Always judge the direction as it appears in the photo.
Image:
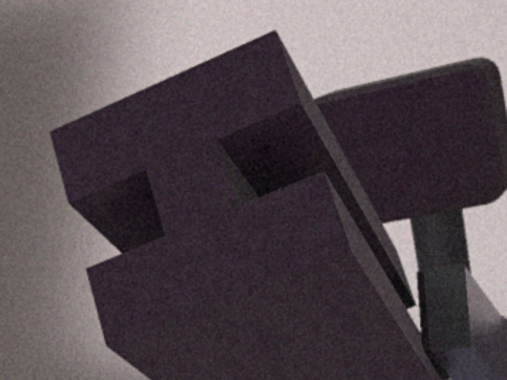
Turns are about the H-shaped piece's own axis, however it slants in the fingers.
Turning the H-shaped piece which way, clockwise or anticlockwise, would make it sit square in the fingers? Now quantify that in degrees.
14° clockwise
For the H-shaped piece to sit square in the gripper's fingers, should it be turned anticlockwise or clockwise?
Clockwise
